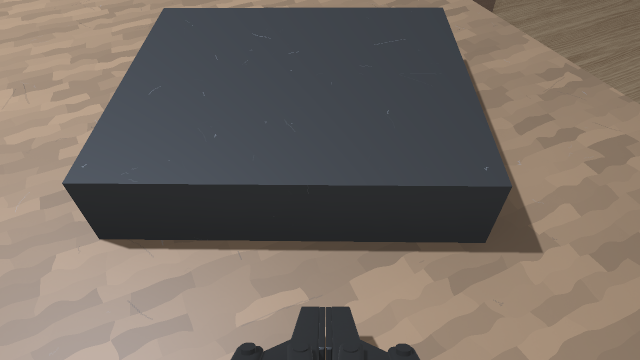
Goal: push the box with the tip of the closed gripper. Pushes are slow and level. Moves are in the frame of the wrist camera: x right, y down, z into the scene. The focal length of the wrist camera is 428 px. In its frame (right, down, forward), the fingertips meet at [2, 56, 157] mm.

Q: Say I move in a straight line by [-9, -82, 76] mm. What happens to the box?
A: It slides along with almost no turn.
